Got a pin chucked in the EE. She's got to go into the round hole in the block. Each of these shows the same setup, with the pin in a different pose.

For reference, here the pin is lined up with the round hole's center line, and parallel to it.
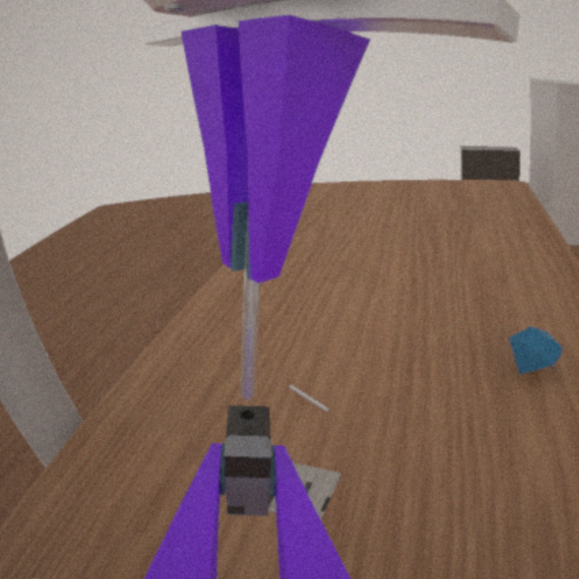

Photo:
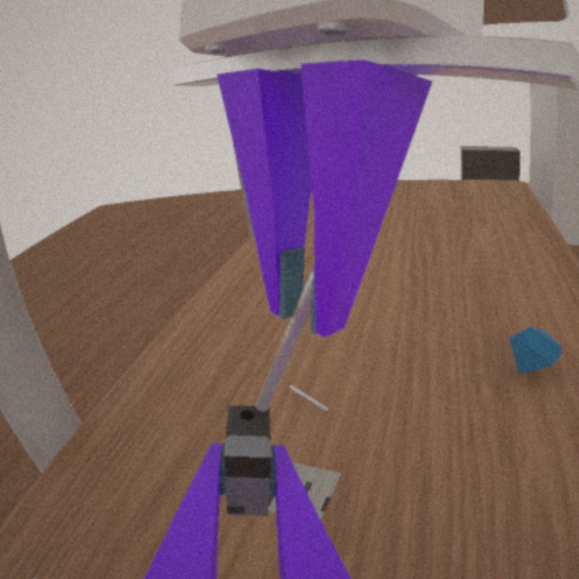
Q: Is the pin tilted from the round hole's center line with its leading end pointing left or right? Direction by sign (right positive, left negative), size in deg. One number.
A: -12
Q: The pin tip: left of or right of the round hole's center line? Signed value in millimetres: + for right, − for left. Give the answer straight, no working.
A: 4.6
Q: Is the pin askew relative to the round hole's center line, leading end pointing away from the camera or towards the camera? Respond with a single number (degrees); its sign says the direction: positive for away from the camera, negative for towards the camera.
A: 15
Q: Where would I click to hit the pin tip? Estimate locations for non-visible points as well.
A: [261, 406]
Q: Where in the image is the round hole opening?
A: [247, 415]
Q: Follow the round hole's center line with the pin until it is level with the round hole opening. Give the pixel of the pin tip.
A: [261, 408]

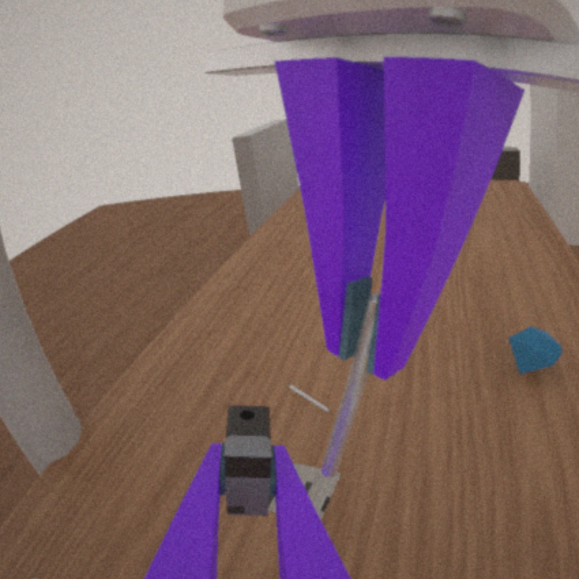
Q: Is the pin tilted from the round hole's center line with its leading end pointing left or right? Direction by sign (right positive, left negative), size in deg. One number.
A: -4
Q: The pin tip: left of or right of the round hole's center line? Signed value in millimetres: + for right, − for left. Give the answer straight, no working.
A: 25.9
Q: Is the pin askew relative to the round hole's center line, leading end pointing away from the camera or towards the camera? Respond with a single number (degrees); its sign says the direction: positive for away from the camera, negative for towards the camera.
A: 4
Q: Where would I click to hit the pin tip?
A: [328, 472]
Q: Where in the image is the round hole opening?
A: [247, 415]
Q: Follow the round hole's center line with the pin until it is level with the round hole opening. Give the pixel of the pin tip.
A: [328, 473]

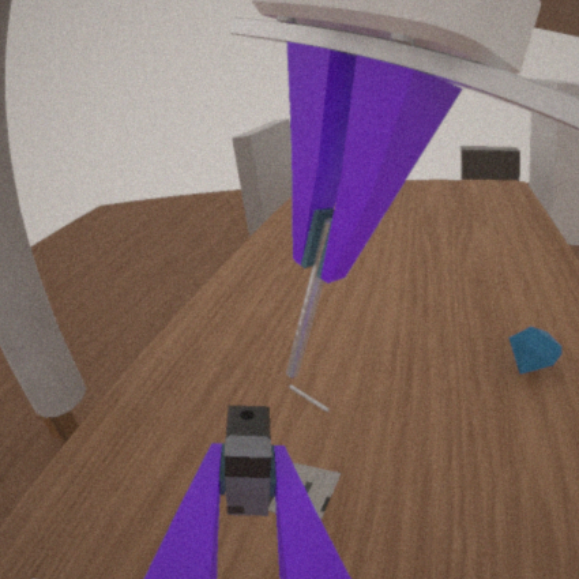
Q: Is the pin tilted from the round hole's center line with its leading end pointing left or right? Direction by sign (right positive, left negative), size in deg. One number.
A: -7
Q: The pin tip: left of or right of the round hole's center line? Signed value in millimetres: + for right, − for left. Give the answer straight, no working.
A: 14.1
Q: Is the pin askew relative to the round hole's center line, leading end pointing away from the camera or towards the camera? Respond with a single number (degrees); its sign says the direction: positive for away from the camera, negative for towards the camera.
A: 6
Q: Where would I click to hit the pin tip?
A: [292, 374]
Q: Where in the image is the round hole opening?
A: [247, 415]
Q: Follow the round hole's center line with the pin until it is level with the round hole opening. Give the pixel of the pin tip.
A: [290, 386]

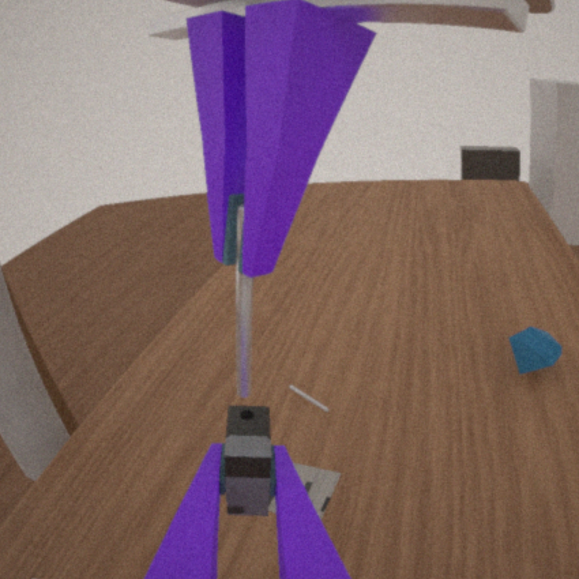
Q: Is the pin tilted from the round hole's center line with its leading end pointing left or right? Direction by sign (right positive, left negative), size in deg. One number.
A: 1
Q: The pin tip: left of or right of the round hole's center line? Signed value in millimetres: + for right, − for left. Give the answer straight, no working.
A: -1.1
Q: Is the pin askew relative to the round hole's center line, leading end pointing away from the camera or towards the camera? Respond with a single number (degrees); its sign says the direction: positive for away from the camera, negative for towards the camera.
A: 1
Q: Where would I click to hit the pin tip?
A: [244, 393]
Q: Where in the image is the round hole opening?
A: [247, 415]
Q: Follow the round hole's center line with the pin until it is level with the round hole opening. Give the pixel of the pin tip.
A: [243, 419]

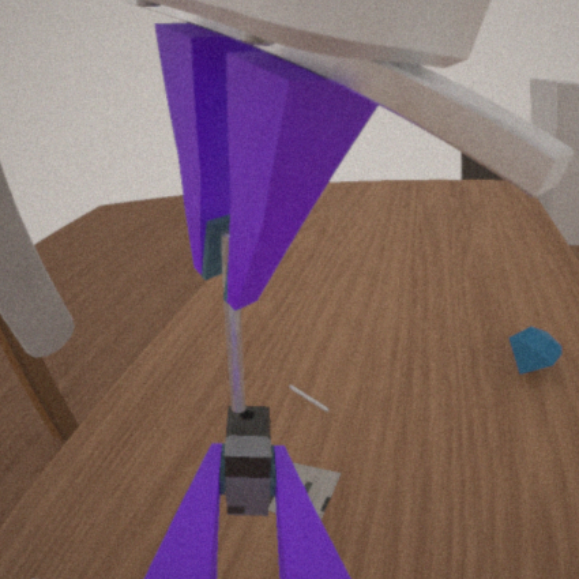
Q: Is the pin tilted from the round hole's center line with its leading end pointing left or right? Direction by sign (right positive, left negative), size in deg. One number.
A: 3
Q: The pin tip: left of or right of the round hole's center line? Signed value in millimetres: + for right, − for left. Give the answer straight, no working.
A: -2.7
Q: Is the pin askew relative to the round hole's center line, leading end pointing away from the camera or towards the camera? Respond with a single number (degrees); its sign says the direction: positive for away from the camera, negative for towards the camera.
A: 3
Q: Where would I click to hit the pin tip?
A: [238, 408]
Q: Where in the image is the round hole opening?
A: [247, 415]
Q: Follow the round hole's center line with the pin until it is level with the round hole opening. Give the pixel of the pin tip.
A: [238, 420]

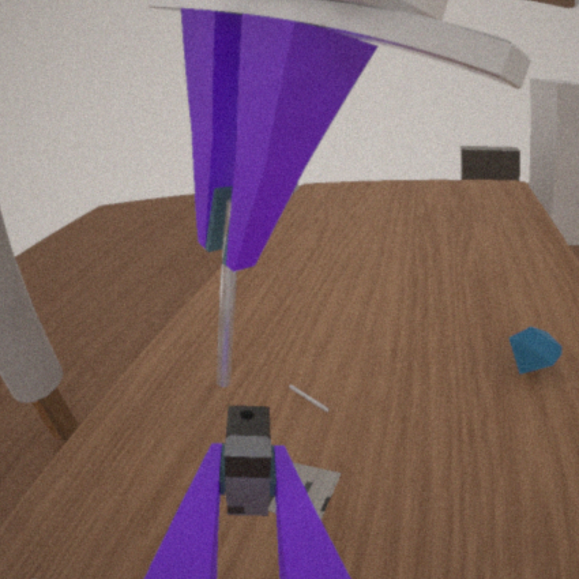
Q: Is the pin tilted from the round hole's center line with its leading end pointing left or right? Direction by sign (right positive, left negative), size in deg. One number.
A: -2
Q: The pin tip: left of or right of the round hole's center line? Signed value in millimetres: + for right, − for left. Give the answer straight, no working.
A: -7.5
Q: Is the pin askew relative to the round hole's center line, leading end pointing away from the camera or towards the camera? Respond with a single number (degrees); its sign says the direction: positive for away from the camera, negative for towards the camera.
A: -1
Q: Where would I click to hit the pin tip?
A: [223, 383]
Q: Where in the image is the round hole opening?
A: [247, 415]
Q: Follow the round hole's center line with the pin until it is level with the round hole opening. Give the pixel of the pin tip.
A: [223, 409]

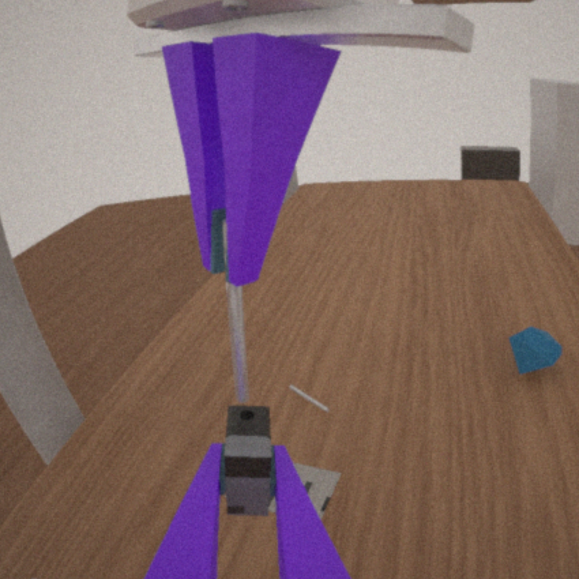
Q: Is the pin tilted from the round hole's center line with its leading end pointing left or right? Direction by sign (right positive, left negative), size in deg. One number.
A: 5
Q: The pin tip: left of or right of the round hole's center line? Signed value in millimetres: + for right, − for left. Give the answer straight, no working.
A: -1.5
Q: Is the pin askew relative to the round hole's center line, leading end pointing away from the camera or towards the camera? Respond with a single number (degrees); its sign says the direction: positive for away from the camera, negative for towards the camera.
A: -3
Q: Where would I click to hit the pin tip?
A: [242, 399]
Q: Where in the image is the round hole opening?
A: [247, 415]
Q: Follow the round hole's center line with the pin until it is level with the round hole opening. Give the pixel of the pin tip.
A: [242, 410]
